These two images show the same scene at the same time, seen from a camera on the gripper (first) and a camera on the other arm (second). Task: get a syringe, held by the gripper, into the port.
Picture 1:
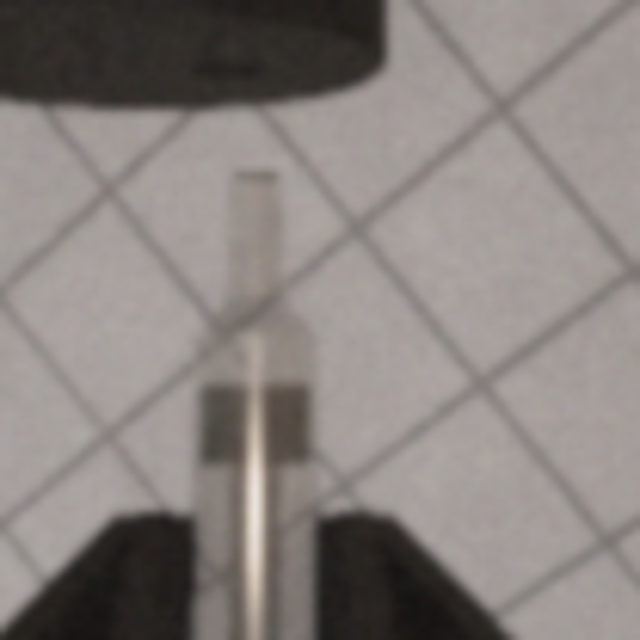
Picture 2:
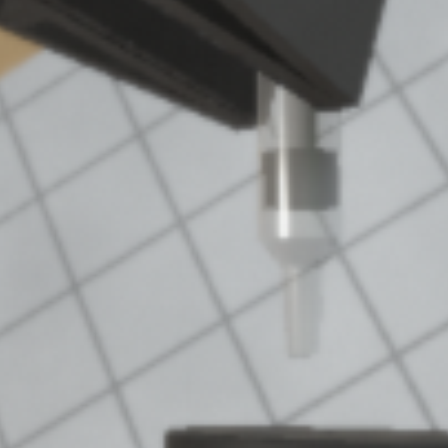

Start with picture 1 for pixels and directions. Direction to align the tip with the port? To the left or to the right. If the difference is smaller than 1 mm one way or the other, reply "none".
left

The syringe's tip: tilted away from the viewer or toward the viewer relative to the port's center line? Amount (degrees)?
3.2 degrees away

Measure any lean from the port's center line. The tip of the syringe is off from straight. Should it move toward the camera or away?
toward
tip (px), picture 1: [256, 175]
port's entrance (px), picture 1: [227, 70]
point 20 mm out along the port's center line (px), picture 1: [226, 321]
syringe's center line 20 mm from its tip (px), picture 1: [255, 428]
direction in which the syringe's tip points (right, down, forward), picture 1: [0.00, -0.99, 0.14]
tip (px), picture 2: [302, 354]
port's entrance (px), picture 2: [312, 430]
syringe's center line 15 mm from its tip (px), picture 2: [301, 222]
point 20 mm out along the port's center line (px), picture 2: [317, 251]
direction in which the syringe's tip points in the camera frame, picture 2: [0.01, 1.00, 0.01]
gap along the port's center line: 8 mm
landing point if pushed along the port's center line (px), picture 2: [300, 429]
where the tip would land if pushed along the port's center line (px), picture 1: [256, 71]
